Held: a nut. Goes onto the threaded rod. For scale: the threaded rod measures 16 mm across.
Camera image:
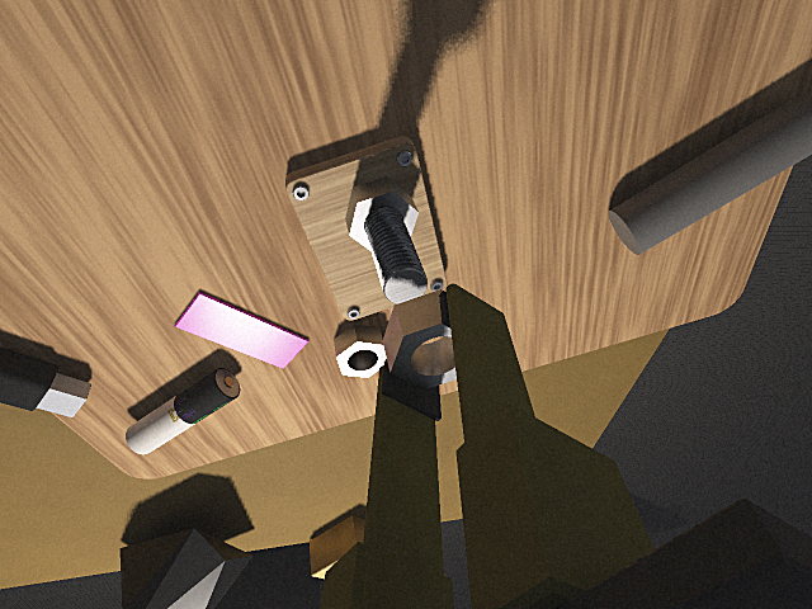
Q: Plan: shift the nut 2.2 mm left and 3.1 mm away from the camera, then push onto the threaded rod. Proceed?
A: Not yet. That move goes the wrong way. Move the nut 2.2 mm left and 3.1 mm towards the camera. Then slide it straight on.
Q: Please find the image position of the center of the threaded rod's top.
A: (406, 287)
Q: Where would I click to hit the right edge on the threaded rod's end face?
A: (426, 280)
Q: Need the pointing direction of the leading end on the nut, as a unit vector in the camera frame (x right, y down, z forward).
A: [-0.20, -0.63, 0.75]
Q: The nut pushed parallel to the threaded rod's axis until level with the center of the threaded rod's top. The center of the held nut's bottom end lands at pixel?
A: (414, 292)
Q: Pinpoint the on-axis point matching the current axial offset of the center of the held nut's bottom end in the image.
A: (417, 321)
